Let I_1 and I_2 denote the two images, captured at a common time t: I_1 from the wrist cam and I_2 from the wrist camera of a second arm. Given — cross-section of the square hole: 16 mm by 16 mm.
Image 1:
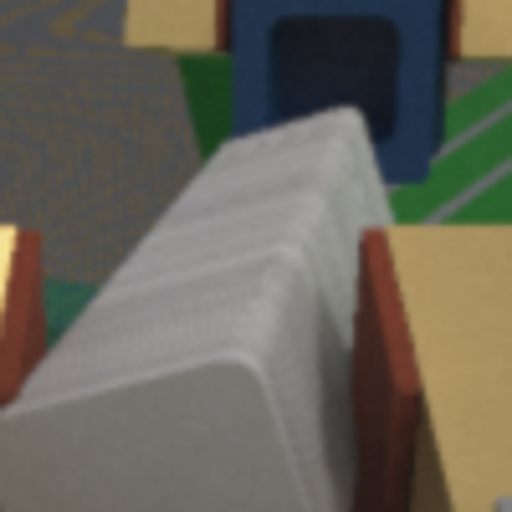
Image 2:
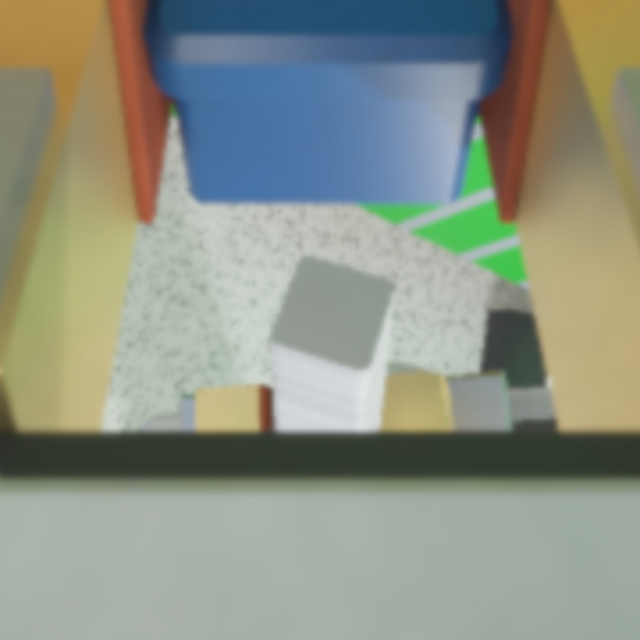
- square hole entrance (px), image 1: (332, 82)
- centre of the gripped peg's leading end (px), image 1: (307, 196)
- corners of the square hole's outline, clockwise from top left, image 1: (269, 16), (399, 19), (394, 147), (267, 143)
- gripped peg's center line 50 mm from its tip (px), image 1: (229, 366)
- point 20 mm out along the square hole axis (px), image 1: (317, 115)
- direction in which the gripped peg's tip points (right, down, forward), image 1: [0.17, -0.27, 0.95]
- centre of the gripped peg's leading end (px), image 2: (333, 310)
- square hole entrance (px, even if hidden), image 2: (324, 92)
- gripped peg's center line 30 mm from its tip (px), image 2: (330, 405)
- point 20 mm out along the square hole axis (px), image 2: (322, 199)
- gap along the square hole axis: 50.8 mm
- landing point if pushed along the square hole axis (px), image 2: (342, 81)
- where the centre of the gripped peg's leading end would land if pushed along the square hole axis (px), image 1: (346, 93)
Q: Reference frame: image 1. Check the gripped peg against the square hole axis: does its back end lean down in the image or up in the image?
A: up
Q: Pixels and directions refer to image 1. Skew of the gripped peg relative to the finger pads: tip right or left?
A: right
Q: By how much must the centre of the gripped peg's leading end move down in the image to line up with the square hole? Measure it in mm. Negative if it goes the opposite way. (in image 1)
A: -1.3
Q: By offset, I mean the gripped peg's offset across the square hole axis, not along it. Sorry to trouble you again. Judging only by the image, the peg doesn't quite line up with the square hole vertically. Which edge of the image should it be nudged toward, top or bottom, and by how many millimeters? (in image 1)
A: Top, 1.3 mm
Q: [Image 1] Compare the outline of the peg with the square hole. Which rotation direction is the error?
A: Counterclockwise
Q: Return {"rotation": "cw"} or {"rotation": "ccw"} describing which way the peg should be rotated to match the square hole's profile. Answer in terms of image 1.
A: {"rotation": "cw"}
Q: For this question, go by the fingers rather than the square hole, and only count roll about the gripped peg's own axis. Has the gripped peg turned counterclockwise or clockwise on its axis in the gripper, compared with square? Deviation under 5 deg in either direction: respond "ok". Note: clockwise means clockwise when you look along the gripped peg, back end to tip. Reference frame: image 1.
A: counterclockwise
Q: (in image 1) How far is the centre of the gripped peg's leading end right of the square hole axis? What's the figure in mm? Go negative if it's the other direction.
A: 1.8
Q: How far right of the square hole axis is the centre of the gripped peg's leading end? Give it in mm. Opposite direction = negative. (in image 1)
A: 1.8
